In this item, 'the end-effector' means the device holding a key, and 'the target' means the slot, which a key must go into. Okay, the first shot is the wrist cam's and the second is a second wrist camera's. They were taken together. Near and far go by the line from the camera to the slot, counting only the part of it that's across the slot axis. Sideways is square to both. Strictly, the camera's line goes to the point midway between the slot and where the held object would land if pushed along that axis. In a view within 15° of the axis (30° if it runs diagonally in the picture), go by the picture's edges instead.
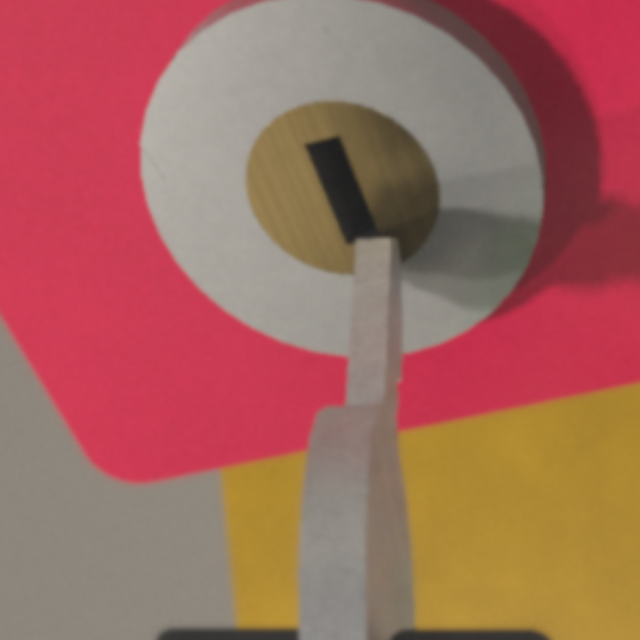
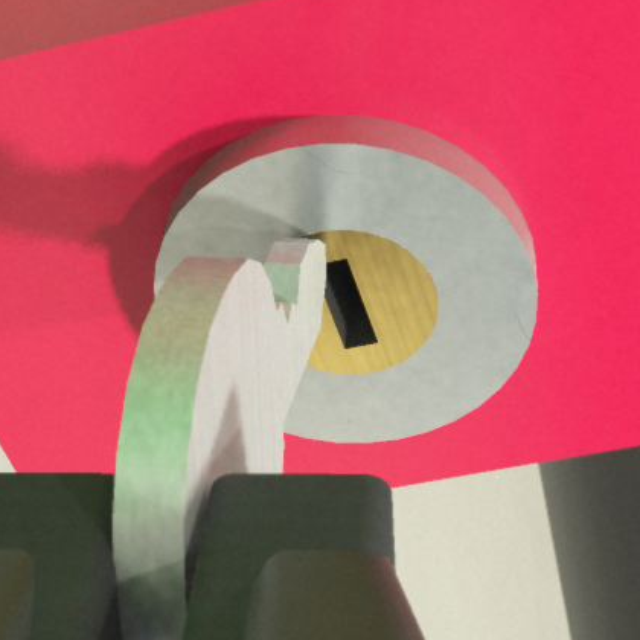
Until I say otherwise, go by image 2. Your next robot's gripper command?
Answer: Tilt the key's back end 7° right and 13° farther from the camera, pivoting on its leading end. Twist it 14° counterclockwise, as seen from its back end. Move the key 3.2 mm right and 4.4 mm farther from the camera. Then slide it straight in.
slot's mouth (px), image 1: (343, 191)
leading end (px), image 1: (382, 251)
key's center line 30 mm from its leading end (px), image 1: (366, 588)
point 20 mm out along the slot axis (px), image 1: (291, 341)
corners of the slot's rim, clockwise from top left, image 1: (303, 143), (339, 135), (380, 237), (346, 245)
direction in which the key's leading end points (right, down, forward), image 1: [-0.06, -0.78, 0.63]
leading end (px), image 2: (309, 259)
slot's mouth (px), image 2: (345, 304)
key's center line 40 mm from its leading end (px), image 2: (172, 565)
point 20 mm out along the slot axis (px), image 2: (326, 492)
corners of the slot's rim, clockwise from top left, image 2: (311, 265), (347, 257), (378, 342), (344, 349)
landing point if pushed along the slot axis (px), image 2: (310, 254)
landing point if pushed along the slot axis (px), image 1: (383, 248)
